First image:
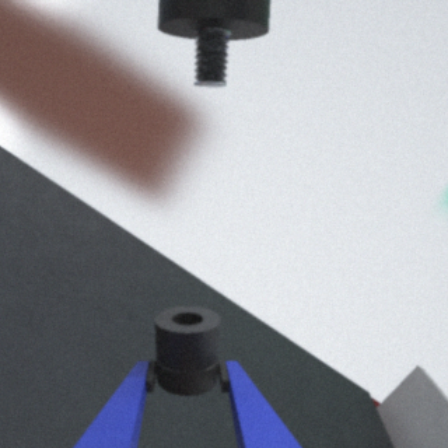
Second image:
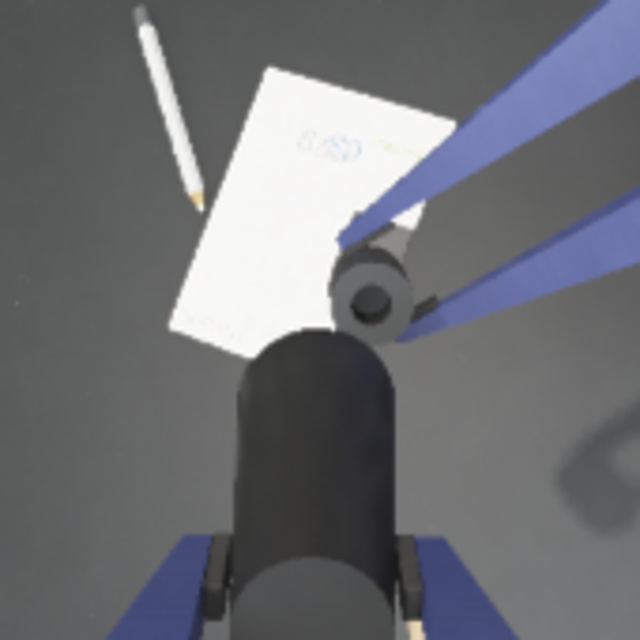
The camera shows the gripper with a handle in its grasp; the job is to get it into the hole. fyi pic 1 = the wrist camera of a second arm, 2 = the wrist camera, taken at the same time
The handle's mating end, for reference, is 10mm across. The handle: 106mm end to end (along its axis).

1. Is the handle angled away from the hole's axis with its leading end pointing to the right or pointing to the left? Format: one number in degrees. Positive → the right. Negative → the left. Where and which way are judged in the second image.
0
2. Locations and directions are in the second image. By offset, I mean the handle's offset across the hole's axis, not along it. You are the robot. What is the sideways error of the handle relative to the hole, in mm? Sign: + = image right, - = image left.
-14 mm
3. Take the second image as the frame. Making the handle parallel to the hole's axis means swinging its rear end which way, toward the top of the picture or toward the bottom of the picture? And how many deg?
down, 2°
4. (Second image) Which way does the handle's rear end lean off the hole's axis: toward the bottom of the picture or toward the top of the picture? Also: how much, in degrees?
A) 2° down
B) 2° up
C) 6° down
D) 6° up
B
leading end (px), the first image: (210, 85)
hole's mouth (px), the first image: (187, 318)
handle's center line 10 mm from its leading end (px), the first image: (212, 44)
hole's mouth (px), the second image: (371, 305)
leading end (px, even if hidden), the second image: (316, 387)
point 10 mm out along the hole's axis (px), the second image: (373, 314)
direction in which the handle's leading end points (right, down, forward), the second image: [0.01, -0.37, 0.93]
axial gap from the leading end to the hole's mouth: 68 mm
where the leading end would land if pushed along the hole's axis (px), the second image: (316, 309)
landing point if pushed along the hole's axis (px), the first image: (205, 304)
